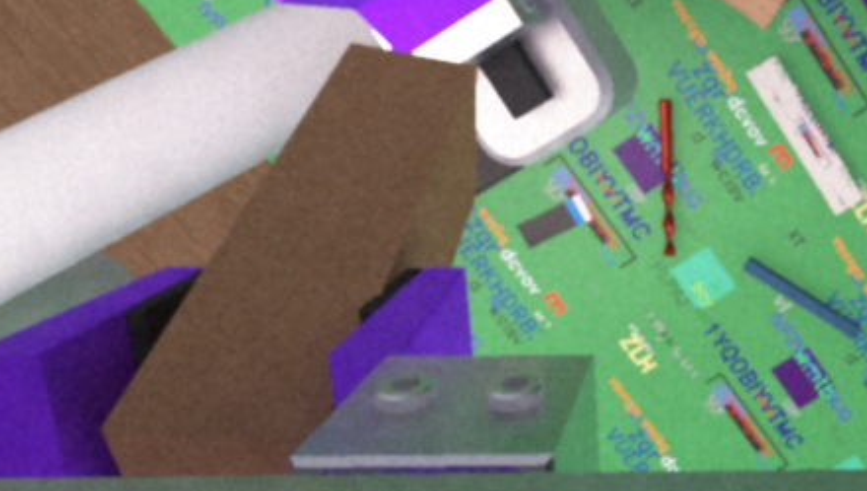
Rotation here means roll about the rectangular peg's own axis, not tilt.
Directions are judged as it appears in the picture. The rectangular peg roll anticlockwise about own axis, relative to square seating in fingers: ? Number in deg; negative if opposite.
-12
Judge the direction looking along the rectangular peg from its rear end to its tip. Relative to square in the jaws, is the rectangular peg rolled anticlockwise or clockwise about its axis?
Clockwise
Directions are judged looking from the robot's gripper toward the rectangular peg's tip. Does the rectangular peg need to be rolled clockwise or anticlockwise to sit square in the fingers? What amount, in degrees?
12° anticlockwise
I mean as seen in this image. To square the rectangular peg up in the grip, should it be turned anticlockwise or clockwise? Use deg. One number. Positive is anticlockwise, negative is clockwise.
12
